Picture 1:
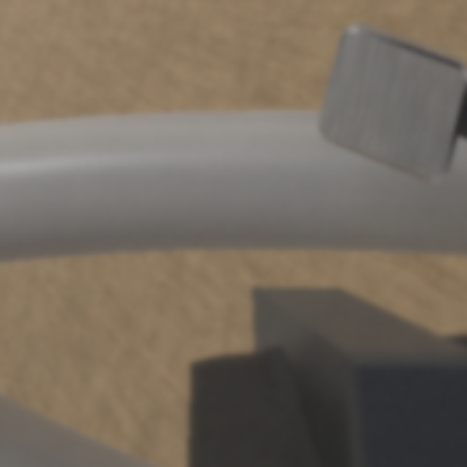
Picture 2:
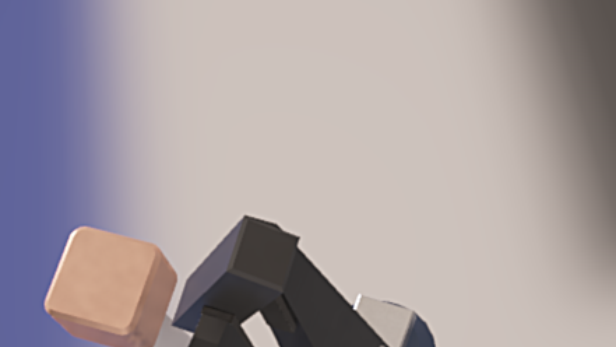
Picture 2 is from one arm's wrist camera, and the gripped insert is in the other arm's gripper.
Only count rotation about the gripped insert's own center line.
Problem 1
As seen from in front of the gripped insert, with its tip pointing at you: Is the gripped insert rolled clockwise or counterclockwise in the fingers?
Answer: Counterclockwise

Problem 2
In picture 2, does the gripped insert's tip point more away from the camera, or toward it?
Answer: Toward
